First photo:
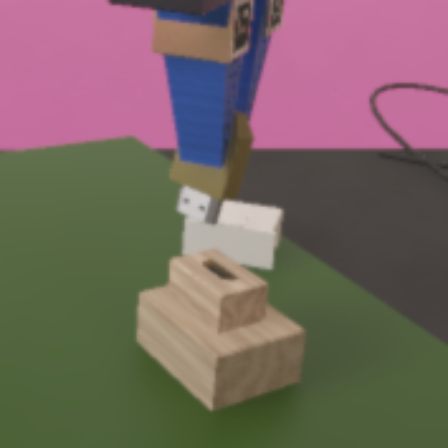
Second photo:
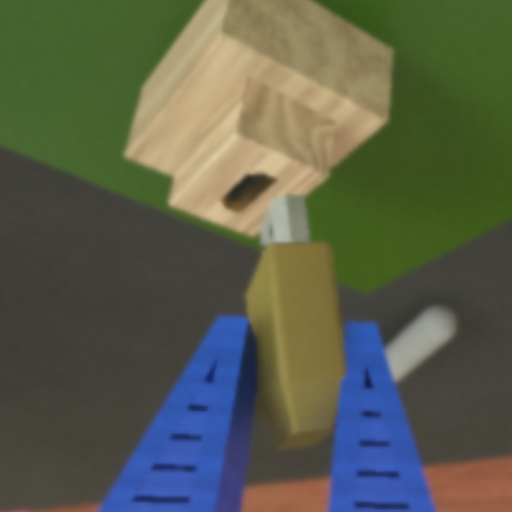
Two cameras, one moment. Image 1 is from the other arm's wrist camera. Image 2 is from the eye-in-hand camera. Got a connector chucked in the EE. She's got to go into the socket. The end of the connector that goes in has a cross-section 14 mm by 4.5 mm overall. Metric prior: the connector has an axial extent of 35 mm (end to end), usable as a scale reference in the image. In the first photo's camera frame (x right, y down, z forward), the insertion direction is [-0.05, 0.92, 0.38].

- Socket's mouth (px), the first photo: (218, 270)
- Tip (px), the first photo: (194, 216)
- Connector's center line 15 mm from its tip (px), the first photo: (207, 170)
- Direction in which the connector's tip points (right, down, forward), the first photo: [-0.25, 0.94, 0.24]
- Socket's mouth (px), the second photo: (245, 192)
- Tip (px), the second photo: (279, 214)
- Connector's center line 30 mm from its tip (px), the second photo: (301, 405)
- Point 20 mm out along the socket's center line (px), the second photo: (227, 294)
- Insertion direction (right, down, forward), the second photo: [0.01, -0.88, 0.48]
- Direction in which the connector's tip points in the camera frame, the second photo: [-0.18, -0.92, 0.34]
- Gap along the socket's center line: 11.6 mm
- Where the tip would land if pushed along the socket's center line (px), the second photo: (288, 154)
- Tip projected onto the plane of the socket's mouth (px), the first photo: (192, 250)
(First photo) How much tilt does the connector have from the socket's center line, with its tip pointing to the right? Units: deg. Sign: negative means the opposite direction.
-10.8
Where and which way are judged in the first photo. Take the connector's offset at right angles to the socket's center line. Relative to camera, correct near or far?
Near
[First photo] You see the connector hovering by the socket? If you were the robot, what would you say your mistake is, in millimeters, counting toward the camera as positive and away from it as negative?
-11.7 mm
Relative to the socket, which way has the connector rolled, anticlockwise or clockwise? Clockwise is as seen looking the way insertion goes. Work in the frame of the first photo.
Anticlockwise
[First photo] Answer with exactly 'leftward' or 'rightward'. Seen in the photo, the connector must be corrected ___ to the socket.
rightward
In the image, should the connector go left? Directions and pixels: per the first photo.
No
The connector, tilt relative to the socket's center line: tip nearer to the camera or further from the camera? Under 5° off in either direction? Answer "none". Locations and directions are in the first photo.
Nearer
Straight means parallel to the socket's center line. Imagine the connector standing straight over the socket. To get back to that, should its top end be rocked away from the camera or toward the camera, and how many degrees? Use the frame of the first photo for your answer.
Toward the camera, 9.0 degrees.
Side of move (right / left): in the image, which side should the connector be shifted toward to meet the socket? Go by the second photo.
Left
